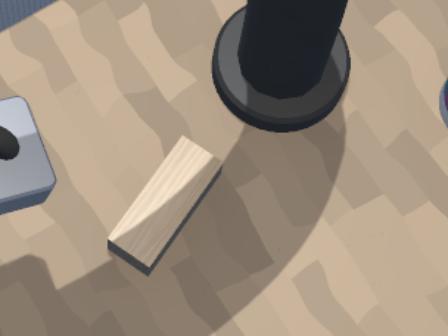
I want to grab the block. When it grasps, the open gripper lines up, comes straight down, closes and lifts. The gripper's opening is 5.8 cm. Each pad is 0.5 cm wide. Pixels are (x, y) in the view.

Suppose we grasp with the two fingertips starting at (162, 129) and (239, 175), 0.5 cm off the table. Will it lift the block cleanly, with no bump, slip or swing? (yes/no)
no
